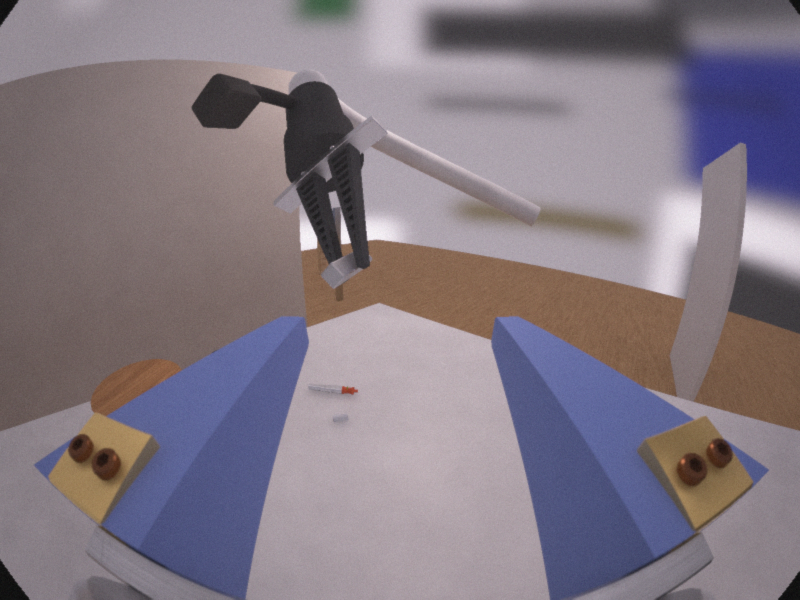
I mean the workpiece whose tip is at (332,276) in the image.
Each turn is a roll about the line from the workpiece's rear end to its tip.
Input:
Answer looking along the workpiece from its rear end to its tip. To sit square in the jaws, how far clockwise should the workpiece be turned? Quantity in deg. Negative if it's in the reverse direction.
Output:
-12
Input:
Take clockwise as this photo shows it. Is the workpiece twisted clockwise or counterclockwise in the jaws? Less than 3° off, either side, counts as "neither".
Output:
Counterclockwise
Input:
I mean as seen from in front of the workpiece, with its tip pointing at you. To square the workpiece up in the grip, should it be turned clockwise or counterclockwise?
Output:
Clockwise
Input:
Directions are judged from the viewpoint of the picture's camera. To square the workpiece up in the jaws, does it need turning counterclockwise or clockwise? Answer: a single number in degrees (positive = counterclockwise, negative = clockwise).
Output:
-12
